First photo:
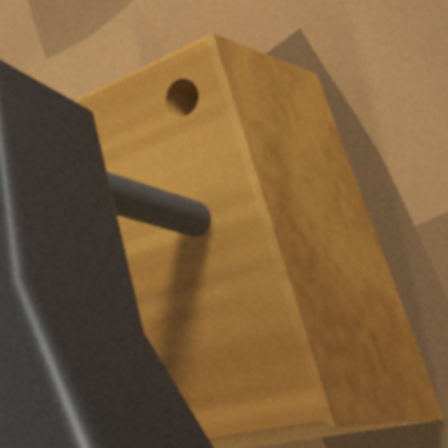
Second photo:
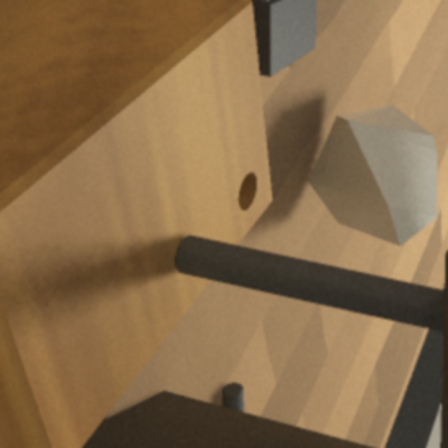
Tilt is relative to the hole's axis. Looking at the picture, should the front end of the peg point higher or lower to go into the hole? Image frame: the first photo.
higher
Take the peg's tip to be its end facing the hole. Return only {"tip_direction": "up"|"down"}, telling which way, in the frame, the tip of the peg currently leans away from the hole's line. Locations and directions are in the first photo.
{"tip_direction": "down"}
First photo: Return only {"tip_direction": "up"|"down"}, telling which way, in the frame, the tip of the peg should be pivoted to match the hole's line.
{"tip_direction": "up"}
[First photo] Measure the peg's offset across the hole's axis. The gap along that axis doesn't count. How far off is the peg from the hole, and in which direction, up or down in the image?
18.3 mm down
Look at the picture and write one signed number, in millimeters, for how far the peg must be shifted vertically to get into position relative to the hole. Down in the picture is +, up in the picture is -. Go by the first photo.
-18.3 mm
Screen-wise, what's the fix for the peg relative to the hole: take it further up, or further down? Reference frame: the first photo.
Take it further up on the screen.
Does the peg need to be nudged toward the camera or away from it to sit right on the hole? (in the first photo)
Away from it
